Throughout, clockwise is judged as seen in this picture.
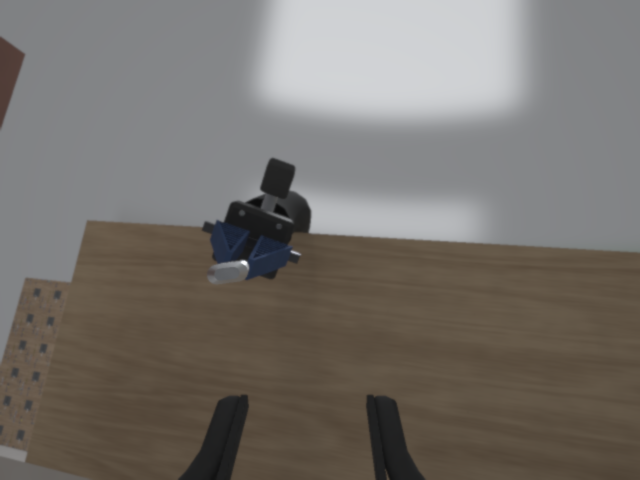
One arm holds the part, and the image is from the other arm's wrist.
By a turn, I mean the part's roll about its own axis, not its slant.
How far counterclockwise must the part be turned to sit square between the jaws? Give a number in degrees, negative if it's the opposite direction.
-26

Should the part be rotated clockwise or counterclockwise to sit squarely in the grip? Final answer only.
clockwise
